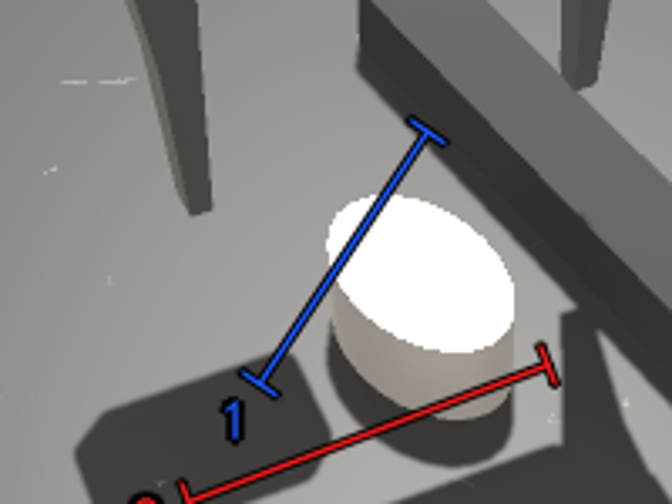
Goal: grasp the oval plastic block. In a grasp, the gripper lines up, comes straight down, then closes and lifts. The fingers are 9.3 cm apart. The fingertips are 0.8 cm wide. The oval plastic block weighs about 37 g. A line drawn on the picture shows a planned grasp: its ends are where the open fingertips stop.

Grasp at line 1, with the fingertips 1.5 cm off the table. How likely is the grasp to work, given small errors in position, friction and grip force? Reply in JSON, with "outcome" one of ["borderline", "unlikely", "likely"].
{"outcome": "unlikely"}
